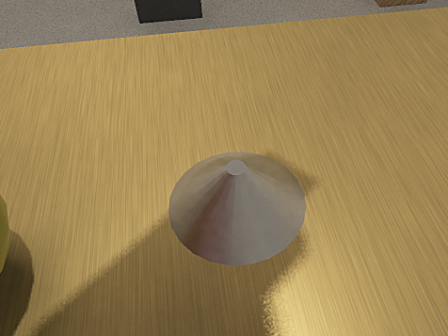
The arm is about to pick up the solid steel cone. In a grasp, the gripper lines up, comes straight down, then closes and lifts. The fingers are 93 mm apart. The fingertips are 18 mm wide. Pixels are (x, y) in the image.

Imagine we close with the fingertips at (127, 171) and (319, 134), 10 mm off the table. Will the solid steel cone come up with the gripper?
No.
